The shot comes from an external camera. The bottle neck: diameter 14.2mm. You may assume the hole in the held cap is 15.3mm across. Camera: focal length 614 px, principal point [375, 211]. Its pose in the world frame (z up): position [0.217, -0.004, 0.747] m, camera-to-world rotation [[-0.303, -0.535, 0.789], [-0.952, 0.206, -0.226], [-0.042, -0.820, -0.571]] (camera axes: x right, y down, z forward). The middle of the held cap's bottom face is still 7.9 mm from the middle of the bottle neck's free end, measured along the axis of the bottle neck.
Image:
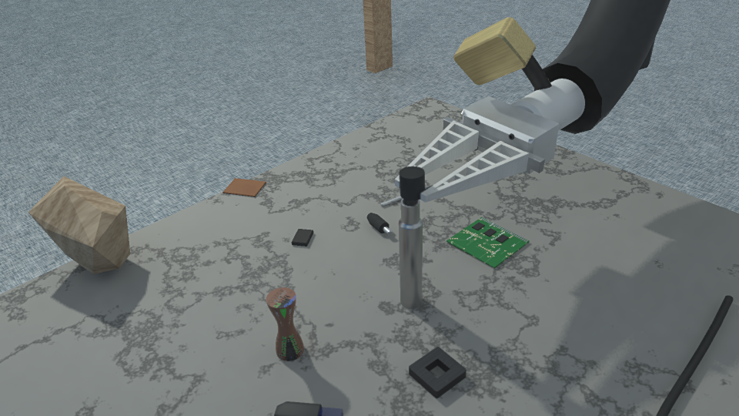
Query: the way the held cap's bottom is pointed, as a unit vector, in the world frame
[-0.05, -0.01, -1.00]
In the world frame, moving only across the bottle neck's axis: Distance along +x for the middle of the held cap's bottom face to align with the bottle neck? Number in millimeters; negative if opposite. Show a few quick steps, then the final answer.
Move right ≈ -1.9 mm, along [-0.34, -0.94, 0.00]
Move to the far side ≈ 2.8 mm, along [0.94, -0.34, 0.00]
x: -1.9 × -0.34 + 2.8 × 0.94 = 3.3 mm
Answer: 3.3
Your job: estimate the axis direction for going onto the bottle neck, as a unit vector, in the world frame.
[0.00, 0.00, -1.00]
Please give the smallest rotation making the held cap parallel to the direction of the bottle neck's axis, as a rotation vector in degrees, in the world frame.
[1, -3, 0]
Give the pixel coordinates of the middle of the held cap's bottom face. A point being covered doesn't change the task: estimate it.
[412, 194]
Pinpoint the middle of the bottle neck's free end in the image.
[410, 201]
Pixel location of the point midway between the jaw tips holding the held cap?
[409, 190]
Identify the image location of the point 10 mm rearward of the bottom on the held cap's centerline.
[412, 182]
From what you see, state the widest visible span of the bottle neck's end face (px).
19
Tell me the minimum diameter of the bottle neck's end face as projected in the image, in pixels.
11
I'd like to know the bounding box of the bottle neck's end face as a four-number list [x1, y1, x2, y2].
[400, 196, 419, 206]
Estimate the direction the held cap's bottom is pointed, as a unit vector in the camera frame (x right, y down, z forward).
[0.07, 0.84, 0.54]
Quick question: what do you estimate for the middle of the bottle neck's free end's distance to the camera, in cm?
45.5 cm
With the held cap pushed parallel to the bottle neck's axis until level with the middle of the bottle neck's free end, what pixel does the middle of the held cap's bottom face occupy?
[412, 203]
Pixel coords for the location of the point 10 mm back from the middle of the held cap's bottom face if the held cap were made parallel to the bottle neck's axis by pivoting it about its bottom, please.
[412, 182]
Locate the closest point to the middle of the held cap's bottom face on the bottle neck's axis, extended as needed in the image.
[410, 192]
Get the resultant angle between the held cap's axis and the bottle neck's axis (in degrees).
3
